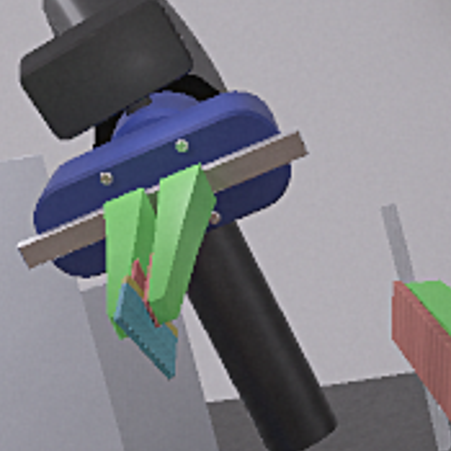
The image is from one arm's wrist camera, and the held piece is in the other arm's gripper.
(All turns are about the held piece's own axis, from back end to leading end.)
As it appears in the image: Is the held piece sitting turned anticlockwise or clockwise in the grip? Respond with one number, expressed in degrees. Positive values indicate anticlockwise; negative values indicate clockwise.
16.3

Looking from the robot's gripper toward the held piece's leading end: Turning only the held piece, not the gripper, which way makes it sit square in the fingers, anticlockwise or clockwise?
Anticlockwise

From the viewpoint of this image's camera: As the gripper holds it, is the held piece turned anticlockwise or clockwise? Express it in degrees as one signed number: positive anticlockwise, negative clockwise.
16.3

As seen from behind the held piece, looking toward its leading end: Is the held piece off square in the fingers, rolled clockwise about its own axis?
Yes
